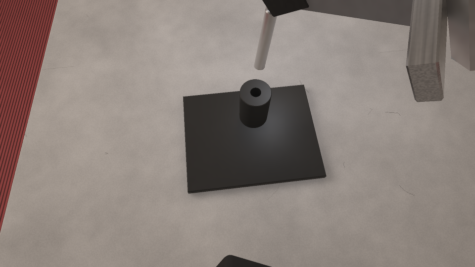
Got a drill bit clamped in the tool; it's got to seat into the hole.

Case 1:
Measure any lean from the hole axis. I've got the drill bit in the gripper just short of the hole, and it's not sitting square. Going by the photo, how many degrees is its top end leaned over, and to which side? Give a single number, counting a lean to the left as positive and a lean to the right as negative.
-5°
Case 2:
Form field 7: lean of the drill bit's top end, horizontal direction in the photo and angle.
Right, 5°
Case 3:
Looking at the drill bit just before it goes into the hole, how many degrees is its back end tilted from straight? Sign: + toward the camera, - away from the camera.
-10°
